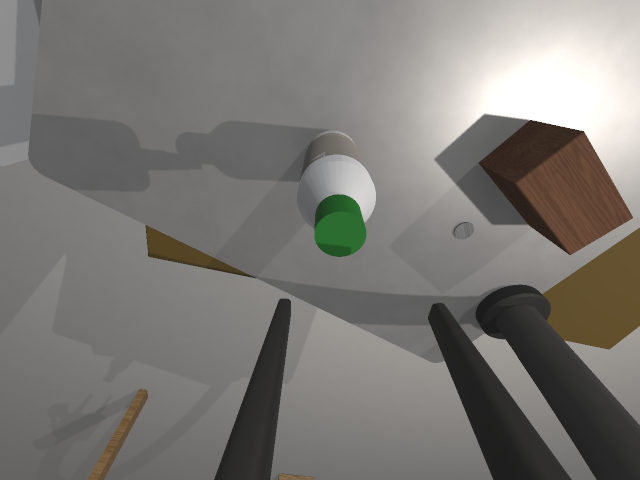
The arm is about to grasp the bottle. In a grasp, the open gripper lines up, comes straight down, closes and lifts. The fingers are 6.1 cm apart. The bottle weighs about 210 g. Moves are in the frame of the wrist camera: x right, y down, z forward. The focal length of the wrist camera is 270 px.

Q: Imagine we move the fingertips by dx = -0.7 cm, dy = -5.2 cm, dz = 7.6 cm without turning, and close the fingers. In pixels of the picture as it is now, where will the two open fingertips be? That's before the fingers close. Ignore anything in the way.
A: (292, 208) and (377, 211)

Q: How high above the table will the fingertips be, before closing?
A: 10.5 cm

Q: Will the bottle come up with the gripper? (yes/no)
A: yes
